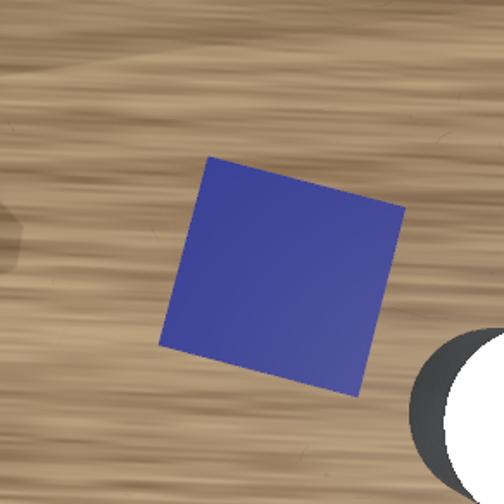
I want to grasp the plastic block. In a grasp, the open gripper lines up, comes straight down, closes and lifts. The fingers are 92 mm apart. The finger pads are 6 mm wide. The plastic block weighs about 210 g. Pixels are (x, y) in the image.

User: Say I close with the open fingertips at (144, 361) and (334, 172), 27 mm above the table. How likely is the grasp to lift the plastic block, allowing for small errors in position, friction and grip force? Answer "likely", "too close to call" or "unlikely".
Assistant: likely
